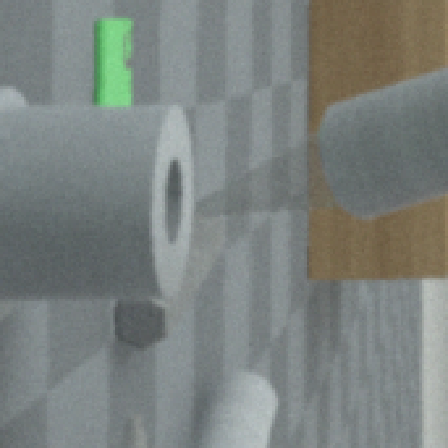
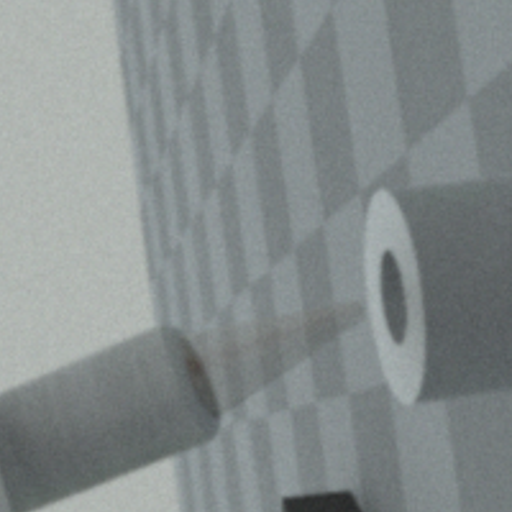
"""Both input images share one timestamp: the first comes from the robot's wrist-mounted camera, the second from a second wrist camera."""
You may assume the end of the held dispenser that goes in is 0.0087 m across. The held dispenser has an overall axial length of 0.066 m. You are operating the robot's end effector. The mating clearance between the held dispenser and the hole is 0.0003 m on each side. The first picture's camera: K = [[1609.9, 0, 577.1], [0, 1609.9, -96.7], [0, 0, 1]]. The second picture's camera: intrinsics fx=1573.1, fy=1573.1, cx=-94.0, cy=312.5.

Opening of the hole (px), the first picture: (173, 201)
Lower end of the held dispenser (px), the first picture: (200, 208)
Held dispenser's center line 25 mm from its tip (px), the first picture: (412, 142)
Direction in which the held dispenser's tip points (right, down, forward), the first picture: [-0.93, 0.32, 0.20]
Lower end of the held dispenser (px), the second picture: (363, 308)
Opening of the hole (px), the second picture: (392, 297)
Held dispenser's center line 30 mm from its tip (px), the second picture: (78, 426)
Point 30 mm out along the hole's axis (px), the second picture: (76, 334)
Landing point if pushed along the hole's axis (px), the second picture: (396, 304)
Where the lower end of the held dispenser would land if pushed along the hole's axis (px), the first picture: (172, 209)

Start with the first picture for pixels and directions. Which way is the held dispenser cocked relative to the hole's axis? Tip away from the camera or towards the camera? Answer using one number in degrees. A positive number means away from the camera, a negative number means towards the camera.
17.3

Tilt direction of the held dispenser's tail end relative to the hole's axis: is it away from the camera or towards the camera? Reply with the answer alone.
Towards

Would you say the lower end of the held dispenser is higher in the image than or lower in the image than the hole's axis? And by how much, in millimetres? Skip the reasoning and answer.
Lower, 1 mm

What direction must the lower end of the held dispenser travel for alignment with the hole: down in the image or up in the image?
Up

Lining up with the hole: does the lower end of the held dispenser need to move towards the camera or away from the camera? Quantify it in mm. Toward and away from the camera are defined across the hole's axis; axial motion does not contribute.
Away, 1 mm

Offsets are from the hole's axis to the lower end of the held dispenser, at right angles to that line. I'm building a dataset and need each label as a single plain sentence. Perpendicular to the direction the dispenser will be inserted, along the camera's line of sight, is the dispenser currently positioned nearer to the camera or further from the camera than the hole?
It is positioned nearer to the camera.

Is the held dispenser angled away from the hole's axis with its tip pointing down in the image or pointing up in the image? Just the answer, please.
Down

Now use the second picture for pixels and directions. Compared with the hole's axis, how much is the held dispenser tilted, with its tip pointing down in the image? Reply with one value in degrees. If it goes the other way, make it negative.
-16.3
